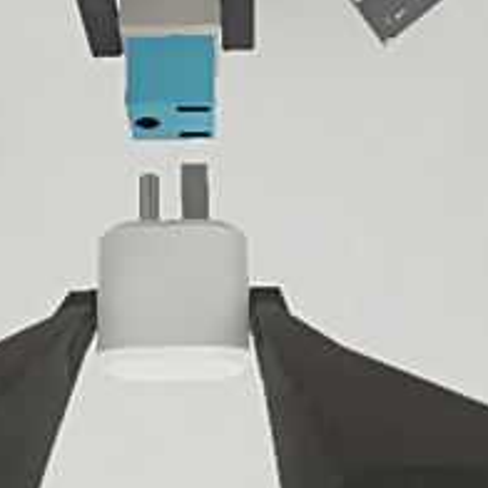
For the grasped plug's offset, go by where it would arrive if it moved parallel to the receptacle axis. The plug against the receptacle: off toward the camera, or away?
away
